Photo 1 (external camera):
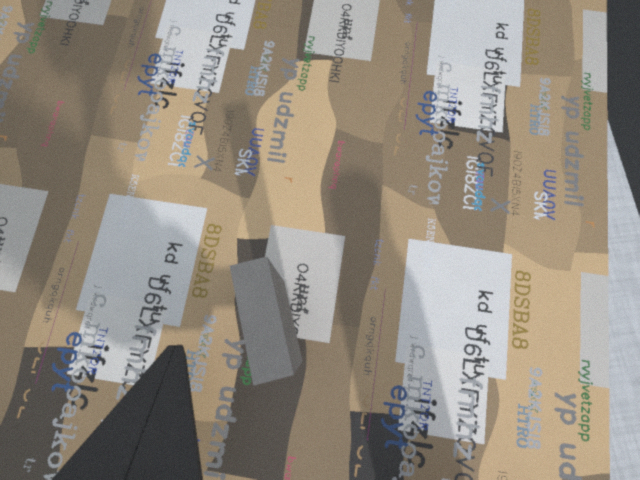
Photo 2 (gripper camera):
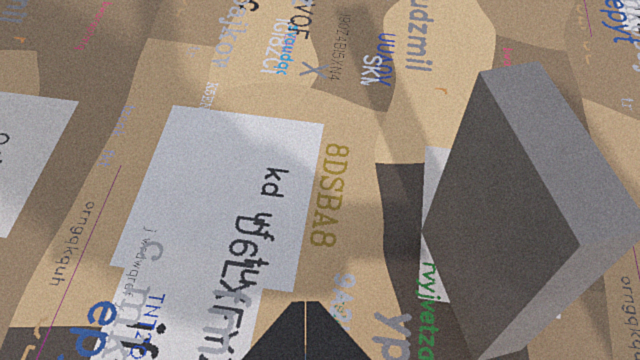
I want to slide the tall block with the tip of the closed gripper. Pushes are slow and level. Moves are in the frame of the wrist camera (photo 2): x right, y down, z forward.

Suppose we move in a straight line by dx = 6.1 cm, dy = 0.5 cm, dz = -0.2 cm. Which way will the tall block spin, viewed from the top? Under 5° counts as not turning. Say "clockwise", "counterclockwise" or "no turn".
counterclockwise

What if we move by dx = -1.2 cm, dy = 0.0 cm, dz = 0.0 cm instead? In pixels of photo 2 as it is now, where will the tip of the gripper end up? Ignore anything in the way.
[260, 312]
